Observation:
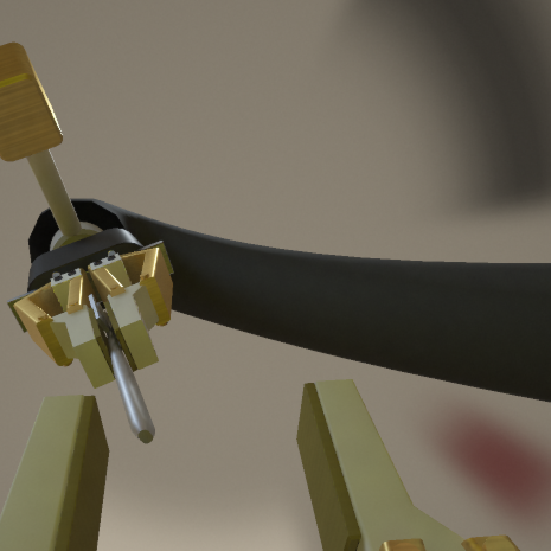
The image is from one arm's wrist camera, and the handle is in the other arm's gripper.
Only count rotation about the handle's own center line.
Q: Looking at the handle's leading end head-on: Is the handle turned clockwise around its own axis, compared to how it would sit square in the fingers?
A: no
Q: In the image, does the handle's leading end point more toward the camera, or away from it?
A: toward
